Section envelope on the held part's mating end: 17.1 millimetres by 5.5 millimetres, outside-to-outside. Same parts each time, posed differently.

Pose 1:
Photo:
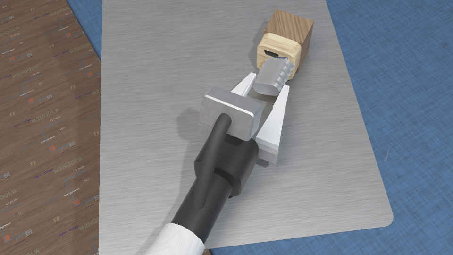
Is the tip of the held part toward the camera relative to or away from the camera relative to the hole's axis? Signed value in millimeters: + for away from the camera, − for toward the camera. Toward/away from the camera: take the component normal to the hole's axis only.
-3.6
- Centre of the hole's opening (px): [271, 54]
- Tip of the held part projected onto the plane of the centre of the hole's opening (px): [282, 58]
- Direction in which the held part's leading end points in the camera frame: [0.43, -0.78, 0.46]

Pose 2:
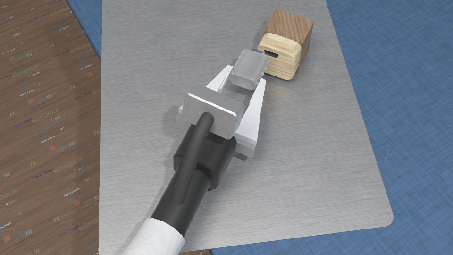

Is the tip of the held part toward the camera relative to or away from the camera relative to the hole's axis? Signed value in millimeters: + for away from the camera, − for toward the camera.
6.1
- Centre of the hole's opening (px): [271, 54]
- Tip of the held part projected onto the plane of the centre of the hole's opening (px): [259, 50]
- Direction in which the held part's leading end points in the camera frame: [0.40, -0.78, 0.48]

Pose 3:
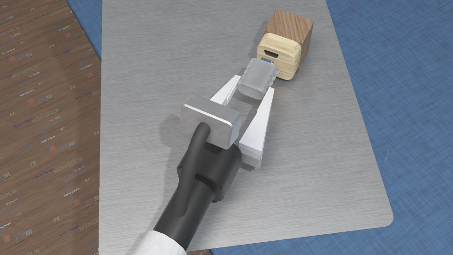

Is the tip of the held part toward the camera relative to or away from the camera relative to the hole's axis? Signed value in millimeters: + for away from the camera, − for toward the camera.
0.0
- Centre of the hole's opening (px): [271, 54]
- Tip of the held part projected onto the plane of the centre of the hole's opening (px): [271, 54]
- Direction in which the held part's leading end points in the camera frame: [0.43, -0.78, 0.46]

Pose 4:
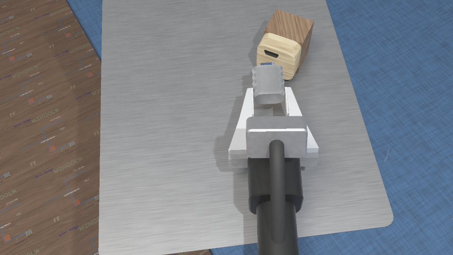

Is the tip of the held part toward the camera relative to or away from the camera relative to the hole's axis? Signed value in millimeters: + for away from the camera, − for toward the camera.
-5.3
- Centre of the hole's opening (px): [271, 54]
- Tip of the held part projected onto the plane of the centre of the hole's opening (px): [273, 52]
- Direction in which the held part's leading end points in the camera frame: [0.00, -0.85, 0.53]

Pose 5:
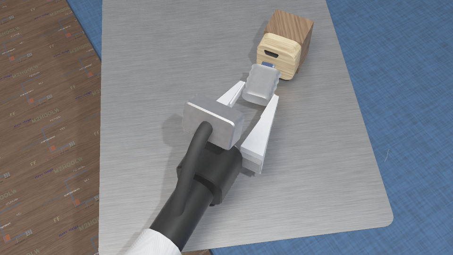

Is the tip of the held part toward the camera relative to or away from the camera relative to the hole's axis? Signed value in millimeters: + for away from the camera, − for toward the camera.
-1.1
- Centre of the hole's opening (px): [271, 54]
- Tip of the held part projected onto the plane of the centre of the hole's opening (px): [273, 54]
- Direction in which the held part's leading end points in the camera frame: [0.33, -0.86, 0.38]

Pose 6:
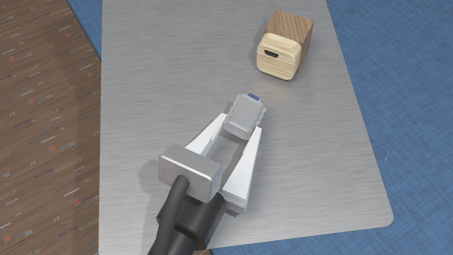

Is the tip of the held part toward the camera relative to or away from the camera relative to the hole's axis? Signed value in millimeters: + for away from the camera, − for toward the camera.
-2.4
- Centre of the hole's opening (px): [271, 54]
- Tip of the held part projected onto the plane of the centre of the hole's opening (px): [276, 56]
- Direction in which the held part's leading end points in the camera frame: [0.42, -0.78, 0.46]

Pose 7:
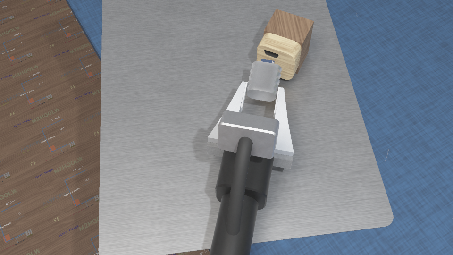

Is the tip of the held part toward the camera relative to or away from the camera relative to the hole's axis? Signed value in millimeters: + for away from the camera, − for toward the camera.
1.9
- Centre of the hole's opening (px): [271, 54]
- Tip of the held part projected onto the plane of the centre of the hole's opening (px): [271, 55]
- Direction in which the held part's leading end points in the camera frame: [0.20, -0.85, 0.49]

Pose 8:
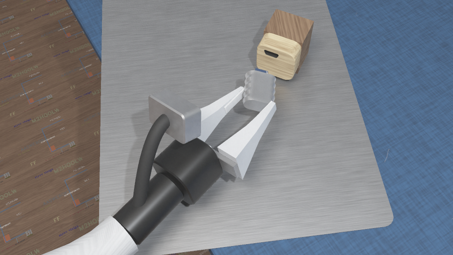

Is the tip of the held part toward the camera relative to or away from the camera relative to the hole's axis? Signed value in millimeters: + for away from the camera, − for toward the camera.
-1.3
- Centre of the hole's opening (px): [271, 54]
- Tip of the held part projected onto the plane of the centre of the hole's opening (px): [270, 53]
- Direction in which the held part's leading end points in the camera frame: [0.10, -0.85, 0.51]
